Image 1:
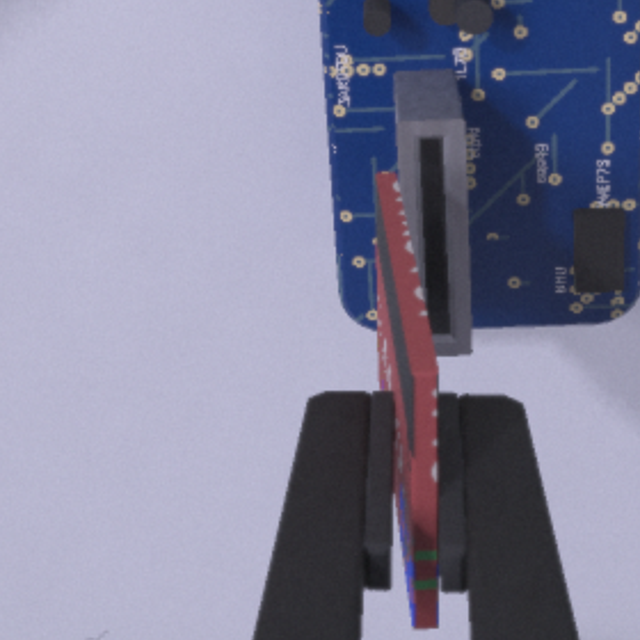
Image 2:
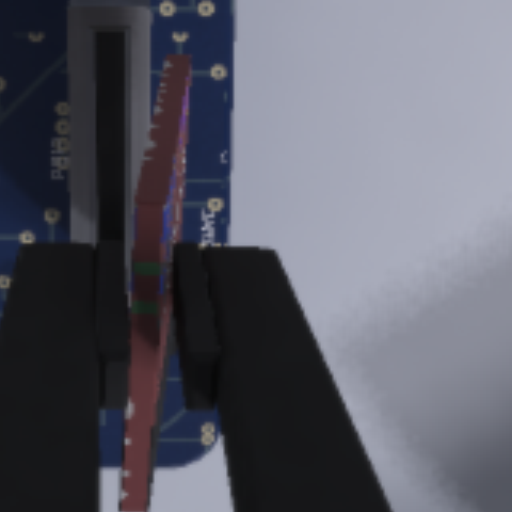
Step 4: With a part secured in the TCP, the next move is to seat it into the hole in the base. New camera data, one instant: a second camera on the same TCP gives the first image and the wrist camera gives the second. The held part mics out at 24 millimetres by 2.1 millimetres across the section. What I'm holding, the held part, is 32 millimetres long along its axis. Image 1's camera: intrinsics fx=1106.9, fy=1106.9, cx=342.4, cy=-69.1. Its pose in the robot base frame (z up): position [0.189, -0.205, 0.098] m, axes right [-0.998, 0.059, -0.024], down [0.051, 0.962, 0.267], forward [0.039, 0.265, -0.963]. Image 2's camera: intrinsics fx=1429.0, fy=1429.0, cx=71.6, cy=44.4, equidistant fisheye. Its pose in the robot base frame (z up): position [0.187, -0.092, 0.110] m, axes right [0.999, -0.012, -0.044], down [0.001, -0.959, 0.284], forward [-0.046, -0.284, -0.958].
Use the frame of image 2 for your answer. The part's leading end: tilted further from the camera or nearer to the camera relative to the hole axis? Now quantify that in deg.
0°

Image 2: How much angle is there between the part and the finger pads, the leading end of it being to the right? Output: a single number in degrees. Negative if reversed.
7

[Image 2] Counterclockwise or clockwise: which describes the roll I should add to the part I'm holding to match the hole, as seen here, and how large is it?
Counterclockwise, 2°.

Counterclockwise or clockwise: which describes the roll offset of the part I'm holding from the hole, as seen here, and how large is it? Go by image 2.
Clockwise, 2°.

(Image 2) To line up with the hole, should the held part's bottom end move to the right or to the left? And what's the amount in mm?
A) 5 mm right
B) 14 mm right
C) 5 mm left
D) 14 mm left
C

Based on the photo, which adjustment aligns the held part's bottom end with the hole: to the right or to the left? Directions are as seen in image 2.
Left

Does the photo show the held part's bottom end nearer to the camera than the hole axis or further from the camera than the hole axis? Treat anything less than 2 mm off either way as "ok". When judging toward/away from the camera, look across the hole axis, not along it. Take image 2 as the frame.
ok

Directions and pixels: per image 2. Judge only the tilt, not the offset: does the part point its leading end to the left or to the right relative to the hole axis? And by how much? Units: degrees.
Right, 5°

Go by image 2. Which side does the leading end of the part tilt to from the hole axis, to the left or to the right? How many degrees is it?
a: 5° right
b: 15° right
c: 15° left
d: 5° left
a
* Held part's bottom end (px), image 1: (386, 275)
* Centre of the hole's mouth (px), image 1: (435, 242)
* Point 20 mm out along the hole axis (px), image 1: (447, 358)
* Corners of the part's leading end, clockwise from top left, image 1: (375, 172), (395, 171), (397, 373), (377, 374)
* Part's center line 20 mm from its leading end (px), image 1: (408, 403)
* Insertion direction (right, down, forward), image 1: [0.02, -0.27, 0.96]
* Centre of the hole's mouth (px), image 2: (109, 163)
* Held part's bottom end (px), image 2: (171, 186)
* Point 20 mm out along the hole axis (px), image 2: (104, 256)
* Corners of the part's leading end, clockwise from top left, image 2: (166, 53), (191, 54), (176, 310), (153, 308)
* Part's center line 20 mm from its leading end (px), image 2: (155, 288)
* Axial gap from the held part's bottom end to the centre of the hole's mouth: 6 mm
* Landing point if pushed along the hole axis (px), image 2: (170, 161)
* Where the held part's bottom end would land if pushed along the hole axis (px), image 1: (385, 245)

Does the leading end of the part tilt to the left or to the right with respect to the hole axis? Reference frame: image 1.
Left

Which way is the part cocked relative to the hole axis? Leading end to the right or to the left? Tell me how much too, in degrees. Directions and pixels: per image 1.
Left, 5°
